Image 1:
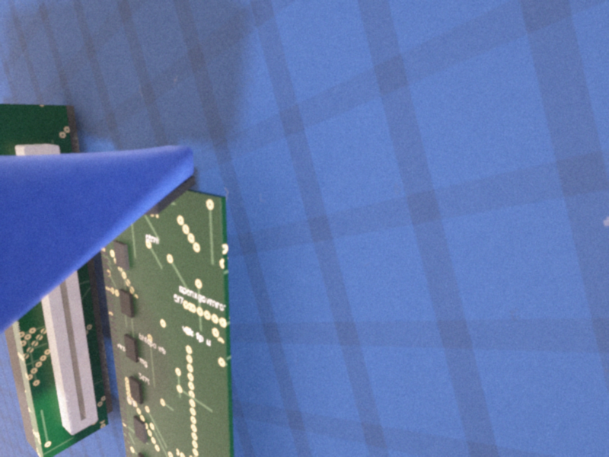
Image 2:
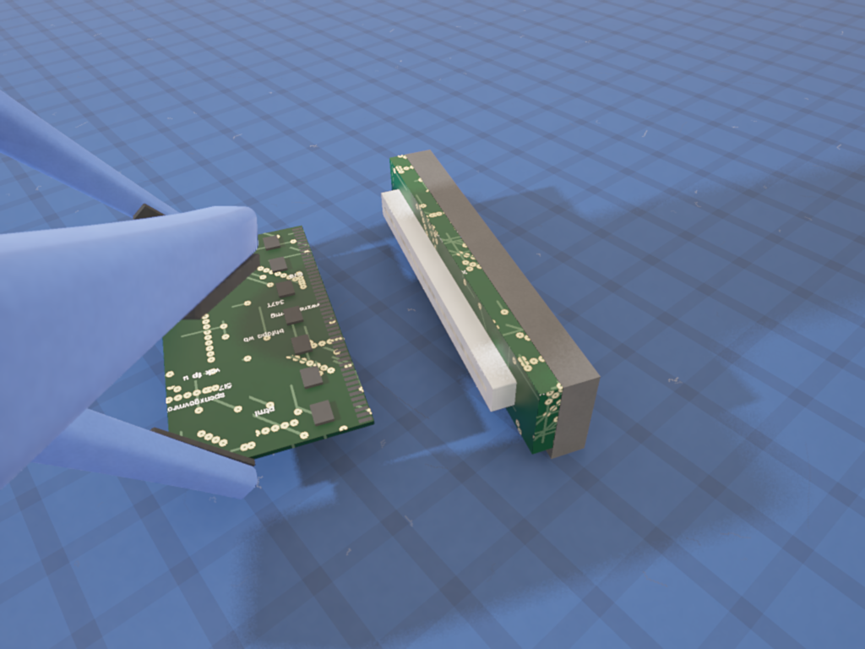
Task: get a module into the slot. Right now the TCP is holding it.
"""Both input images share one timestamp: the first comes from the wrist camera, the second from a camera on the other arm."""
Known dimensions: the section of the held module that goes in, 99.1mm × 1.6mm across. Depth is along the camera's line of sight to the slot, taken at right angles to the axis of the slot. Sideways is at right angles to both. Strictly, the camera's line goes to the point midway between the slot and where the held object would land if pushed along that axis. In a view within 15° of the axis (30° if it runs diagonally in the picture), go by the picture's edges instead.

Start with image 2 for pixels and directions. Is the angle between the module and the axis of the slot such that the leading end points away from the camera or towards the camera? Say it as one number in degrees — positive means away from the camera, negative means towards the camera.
0.1
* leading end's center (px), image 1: [113, 332]
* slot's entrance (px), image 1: [65, 301]
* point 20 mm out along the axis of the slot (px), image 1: [93, 319]
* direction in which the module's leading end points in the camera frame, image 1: [-0.79, -0.19, 0.58]
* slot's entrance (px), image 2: [427, 284]
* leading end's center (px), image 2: [332, 308]
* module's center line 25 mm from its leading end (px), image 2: [254, 327]
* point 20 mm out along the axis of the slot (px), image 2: [369, 299]
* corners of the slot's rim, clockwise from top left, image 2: [386, 209], [483, 382], [483, 387], [386, 214]
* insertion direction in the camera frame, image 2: [0.94, -0.25, 0.23]
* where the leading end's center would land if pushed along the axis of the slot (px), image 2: [427, 285]
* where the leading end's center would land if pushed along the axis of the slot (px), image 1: [65, 301]
